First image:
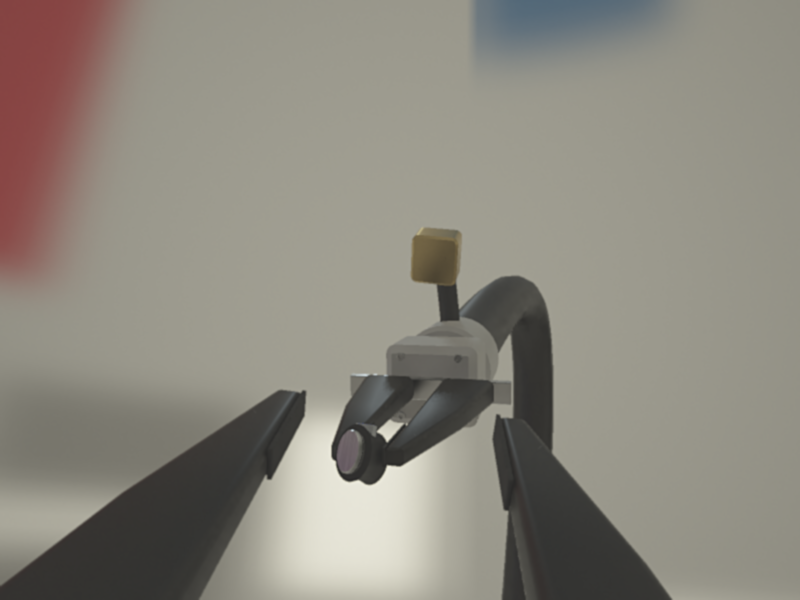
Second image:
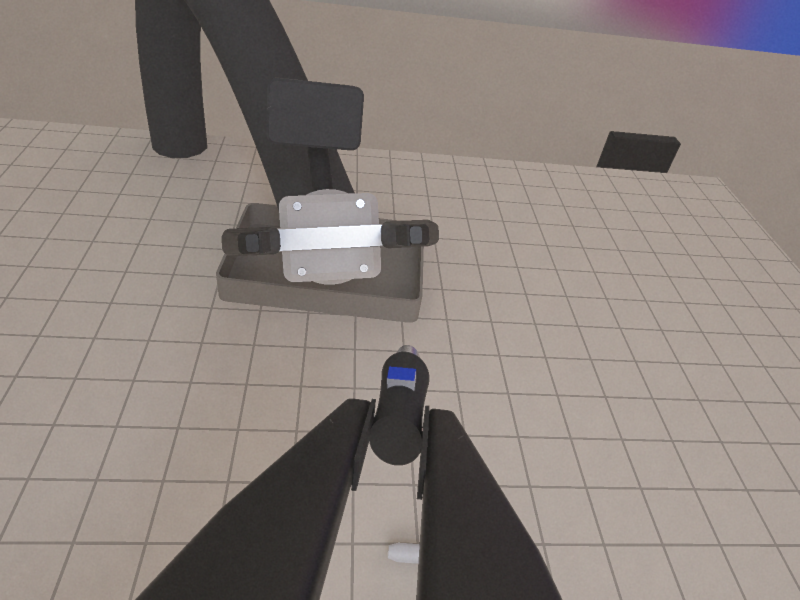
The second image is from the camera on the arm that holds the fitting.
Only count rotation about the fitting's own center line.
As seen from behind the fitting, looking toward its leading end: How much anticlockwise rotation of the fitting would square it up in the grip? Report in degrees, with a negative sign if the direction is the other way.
-3
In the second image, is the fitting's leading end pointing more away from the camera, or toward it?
away
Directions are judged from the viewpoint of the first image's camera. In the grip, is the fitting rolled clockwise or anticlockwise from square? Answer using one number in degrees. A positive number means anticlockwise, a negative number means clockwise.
-3
